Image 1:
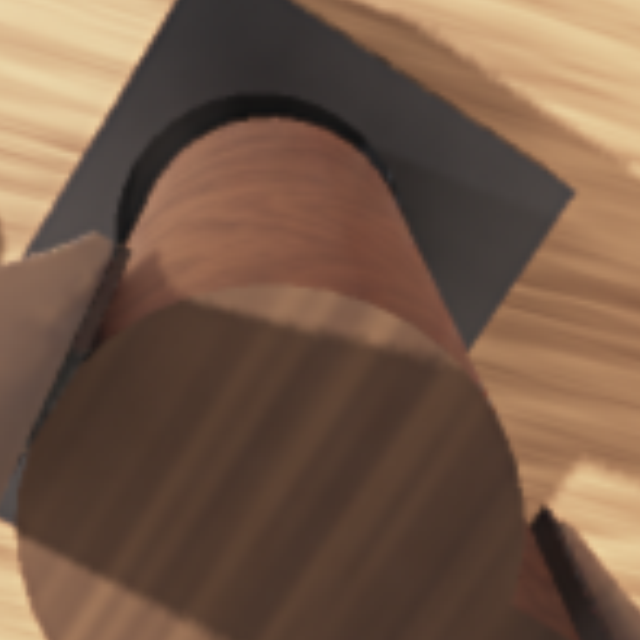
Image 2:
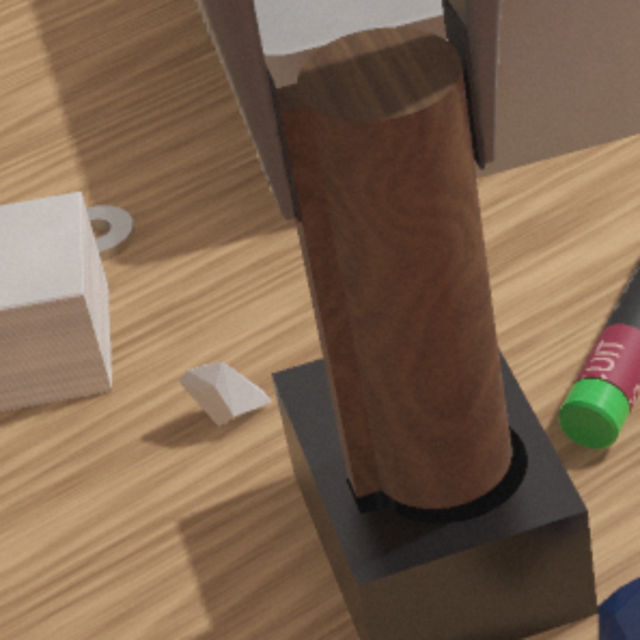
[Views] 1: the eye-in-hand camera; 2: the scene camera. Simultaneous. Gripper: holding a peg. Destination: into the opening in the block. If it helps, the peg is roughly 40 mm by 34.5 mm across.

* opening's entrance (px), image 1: (260, 240)
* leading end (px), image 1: (271, 252)
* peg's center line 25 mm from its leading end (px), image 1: (272, 289)
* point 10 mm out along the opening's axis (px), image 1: (260, 253)
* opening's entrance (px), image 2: (449, 466)
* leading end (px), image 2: (441, 456)
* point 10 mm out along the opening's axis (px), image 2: (445, 436)
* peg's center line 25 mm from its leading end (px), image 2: (429, 381)
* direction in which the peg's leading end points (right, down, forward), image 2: [0.08, 0.76, 0.65]
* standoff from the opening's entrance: 3.9 mm
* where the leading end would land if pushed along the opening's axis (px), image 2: (442, 468)
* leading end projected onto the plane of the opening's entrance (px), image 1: (271, 247)

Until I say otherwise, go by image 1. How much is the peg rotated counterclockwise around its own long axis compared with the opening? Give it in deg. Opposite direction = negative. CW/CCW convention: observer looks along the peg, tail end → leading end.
0

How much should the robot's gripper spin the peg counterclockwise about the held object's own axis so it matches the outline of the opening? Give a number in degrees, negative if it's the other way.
0

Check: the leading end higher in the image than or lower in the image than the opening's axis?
lower

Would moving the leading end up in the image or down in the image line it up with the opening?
up
